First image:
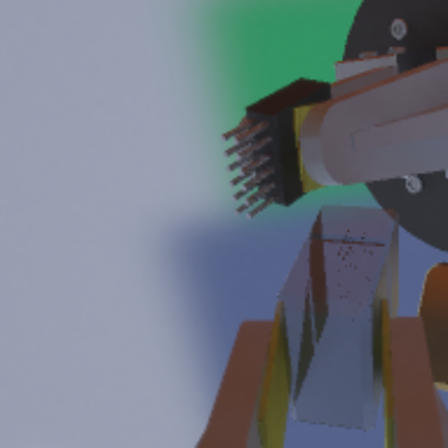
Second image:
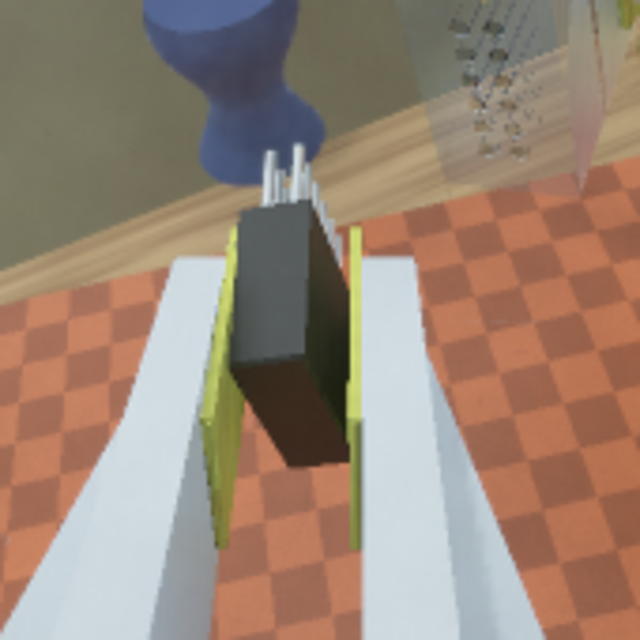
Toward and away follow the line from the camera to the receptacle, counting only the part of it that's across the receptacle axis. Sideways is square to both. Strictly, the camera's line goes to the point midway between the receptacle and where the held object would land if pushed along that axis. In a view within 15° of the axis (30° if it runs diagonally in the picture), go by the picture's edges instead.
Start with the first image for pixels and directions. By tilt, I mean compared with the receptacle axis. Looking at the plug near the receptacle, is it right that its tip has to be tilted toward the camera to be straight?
Yes
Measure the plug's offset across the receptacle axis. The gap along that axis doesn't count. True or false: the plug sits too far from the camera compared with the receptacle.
False
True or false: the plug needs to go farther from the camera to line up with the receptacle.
True
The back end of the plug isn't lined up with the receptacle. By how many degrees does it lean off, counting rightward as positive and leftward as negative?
+18°
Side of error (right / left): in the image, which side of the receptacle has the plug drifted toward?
Left
